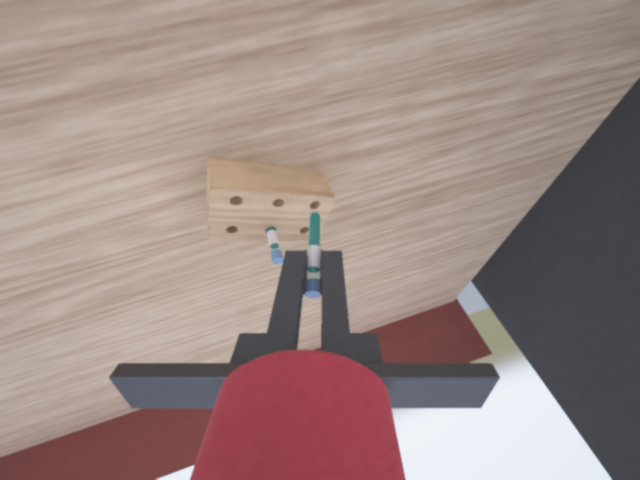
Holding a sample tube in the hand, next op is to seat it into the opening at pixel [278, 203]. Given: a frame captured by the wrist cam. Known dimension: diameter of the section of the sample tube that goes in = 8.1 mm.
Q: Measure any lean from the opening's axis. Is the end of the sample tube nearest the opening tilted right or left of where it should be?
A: right
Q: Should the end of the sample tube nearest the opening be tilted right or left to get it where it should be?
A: left
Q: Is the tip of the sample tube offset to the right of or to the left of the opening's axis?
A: Right
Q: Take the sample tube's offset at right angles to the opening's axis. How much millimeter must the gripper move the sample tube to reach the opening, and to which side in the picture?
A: 24 mm to the left
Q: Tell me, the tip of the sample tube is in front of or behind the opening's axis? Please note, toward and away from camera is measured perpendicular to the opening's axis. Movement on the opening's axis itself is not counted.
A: In front
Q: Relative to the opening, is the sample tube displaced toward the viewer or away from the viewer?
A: Toward the viewer
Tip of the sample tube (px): (315, 212)
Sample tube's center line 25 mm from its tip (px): (314, 241)
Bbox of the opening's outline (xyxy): [272, 199, 284, 207]
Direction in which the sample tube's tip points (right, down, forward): [0.00, -0.82, 0.58]
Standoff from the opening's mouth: 37 mm
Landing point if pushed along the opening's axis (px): (302, 179)
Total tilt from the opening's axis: 17.1 degrees
